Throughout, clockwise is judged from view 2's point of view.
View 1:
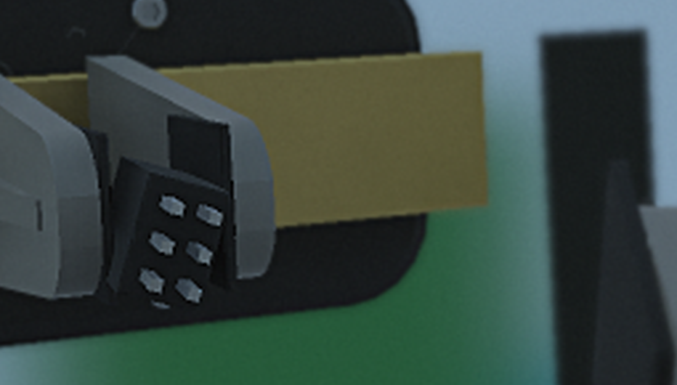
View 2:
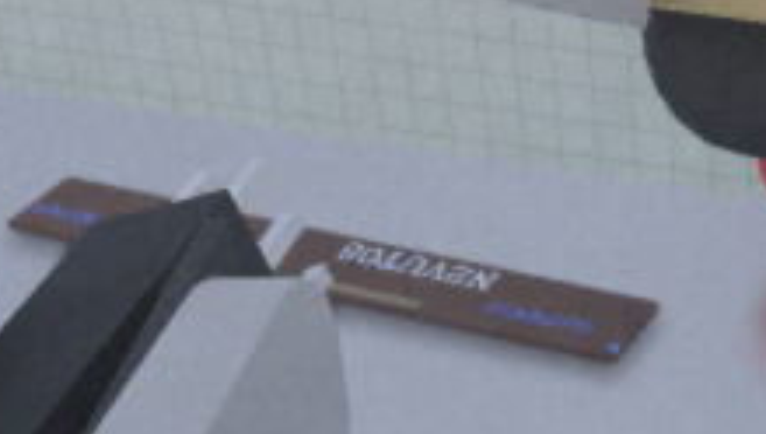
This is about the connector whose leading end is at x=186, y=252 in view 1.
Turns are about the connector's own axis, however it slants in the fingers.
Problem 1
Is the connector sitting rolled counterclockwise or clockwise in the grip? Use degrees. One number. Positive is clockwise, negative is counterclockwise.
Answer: -18.9
